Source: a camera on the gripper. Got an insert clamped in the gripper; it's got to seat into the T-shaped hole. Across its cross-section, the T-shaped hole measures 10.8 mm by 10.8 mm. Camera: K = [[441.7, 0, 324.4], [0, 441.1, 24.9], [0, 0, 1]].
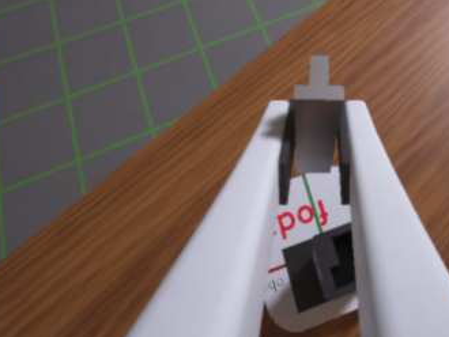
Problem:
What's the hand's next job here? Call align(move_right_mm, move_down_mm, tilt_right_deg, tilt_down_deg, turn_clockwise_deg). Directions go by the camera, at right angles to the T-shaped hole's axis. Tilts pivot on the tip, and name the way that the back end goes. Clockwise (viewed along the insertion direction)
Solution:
align(9.4, 25.7, -1, 2, -19)
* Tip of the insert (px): [313, 156]
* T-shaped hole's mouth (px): [348, 257]
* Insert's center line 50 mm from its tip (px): [319, 77]
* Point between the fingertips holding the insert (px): [316, 115]
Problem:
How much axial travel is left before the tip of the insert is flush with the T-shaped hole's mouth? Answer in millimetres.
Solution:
Hard to tell when looking along the axis: roughly 0 to 6 mm. A look from the side would settle it.
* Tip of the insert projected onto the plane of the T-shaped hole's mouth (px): [313, 157]
